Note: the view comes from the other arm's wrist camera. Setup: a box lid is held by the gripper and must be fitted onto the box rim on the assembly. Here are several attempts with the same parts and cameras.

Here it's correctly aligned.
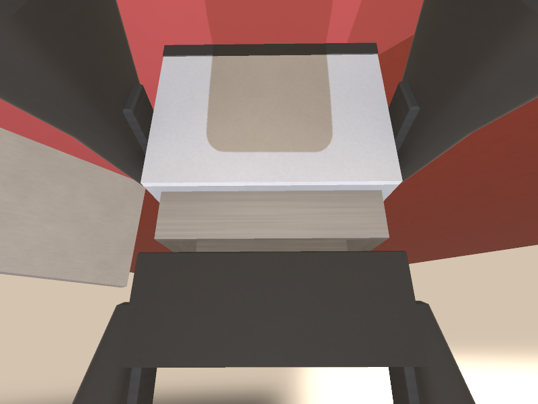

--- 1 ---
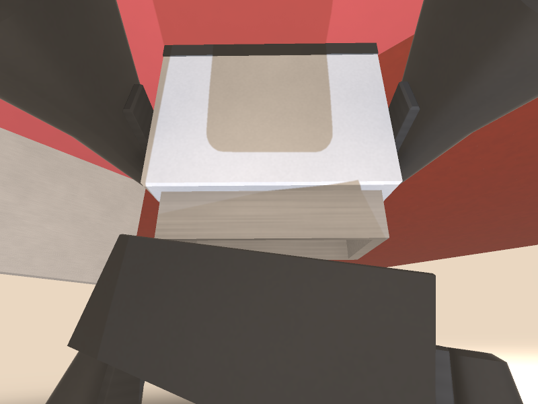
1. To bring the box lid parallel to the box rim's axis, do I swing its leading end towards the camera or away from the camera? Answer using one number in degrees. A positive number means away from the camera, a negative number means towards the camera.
-2
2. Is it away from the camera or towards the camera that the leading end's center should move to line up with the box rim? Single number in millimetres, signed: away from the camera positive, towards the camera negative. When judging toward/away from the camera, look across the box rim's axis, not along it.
15.5
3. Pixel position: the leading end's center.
(270, 272)

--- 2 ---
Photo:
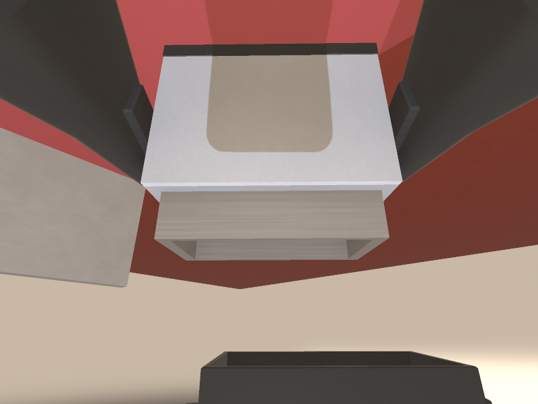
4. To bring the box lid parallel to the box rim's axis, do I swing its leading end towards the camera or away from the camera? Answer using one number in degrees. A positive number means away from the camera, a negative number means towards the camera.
0
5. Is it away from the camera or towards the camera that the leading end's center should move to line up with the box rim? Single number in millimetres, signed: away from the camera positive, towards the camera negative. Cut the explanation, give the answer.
-8.6
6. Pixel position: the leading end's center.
(325, 357)

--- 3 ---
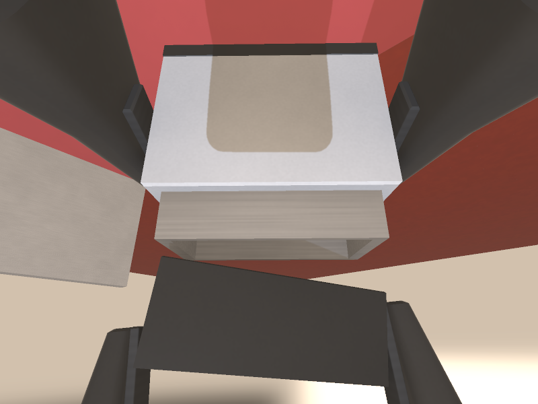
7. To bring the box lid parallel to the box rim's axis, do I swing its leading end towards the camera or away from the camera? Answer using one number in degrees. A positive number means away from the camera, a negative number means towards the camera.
1
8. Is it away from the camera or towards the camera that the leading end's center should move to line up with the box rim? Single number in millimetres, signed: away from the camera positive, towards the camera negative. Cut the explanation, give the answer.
-9.4
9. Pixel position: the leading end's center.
(266, 279)

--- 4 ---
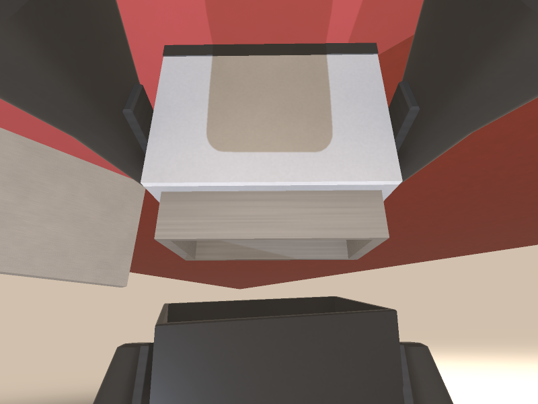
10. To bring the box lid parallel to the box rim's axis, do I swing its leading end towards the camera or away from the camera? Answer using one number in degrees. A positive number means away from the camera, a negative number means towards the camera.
10
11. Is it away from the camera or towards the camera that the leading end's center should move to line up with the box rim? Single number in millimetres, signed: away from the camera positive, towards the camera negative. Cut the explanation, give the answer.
-8.1
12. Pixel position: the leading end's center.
(271, 306)

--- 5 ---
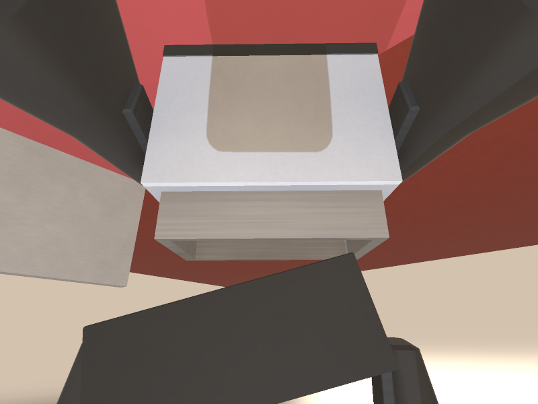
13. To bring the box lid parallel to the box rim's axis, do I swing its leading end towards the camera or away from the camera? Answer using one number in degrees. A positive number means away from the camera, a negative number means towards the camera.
-6
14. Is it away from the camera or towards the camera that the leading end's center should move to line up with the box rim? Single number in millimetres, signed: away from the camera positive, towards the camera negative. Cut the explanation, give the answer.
-0.9
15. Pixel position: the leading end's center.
(234, 298)

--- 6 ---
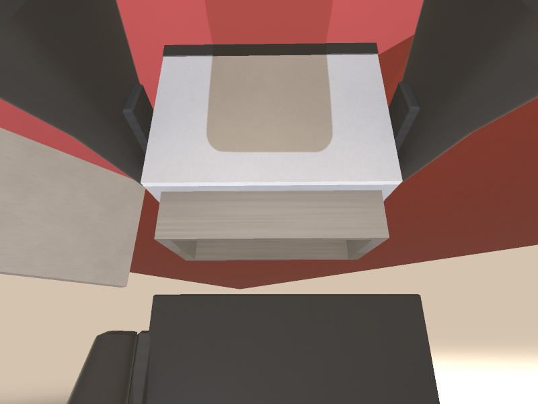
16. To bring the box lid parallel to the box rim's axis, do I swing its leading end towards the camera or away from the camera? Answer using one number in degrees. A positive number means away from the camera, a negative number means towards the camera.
2
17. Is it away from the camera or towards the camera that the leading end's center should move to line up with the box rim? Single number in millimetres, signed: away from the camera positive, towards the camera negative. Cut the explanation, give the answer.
-1.9
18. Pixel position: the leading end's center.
(281, 296)

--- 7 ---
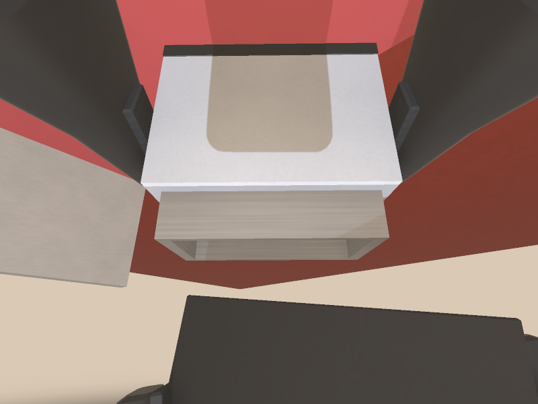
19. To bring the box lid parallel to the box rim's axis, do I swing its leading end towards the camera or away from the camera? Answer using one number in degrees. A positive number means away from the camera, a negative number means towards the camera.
-2
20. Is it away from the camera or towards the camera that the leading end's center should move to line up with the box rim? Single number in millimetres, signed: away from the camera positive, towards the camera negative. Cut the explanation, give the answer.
9.0
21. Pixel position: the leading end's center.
(334, 311)
